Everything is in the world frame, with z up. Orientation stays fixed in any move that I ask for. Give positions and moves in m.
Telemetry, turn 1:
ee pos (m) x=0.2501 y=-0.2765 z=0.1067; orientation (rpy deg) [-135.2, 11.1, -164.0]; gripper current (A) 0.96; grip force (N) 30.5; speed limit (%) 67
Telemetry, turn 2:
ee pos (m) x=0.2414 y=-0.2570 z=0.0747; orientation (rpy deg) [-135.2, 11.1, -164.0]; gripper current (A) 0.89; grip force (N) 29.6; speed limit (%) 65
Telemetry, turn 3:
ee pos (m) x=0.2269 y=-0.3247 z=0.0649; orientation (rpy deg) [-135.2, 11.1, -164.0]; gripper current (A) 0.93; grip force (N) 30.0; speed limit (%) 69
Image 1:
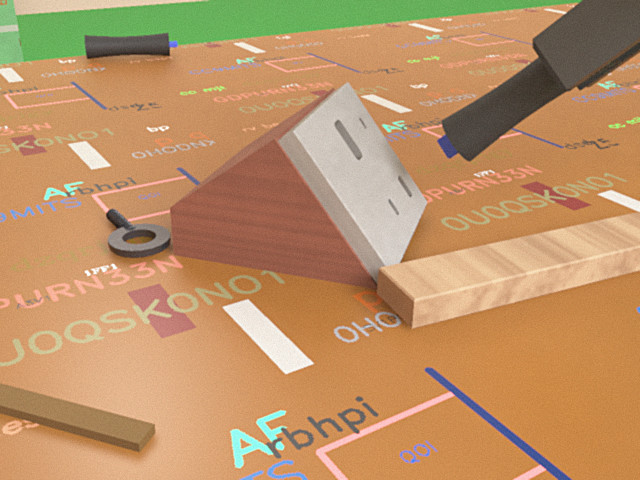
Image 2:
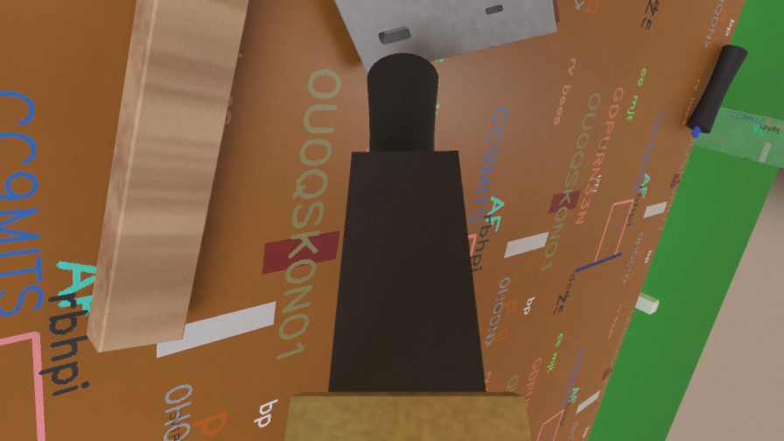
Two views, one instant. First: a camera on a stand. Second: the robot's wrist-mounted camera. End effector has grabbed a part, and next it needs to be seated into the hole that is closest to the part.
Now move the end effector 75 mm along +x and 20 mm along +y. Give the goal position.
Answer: x=0.3019 y=-0.3047 z=0.0649
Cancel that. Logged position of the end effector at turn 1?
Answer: x=0.2501 y=-0.2765 z=0.1067
